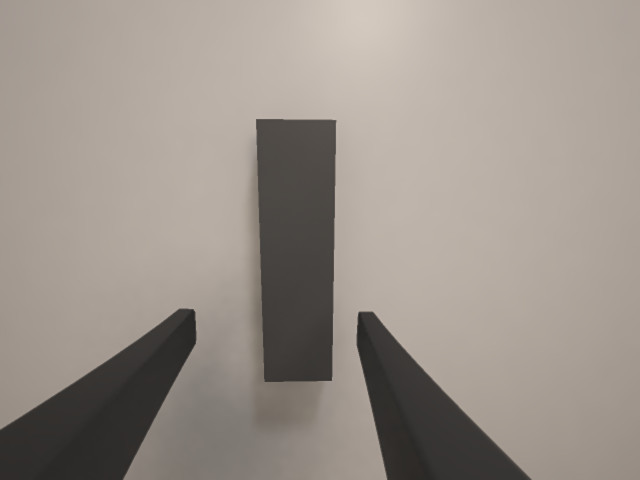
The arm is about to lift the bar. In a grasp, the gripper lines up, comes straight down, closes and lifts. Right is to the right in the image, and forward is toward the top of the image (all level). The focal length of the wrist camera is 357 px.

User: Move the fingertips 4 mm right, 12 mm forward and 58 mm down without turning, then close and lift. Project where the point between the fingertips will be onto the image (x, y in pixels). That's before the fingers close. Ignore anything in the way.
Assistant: (294, 255)

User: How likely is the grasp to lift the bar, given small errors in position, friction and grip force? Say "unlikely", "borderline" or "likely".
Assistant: likely

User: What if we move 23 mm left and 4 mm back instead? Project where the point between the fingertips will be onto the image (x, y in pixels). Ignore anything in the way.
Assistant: (215, 337)

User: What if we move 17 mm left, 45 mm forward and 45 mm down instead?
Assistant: (246, 194)

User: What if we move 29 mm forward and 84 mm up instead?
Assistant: (216, 423)

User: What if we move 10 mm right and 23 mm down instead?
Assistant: (304, 301)

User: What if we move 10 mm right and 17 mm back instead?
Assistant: (304, 365)

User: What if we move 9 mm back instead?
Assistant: (277, 348)

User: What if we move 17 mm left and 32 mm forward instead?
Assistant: (225, 243)
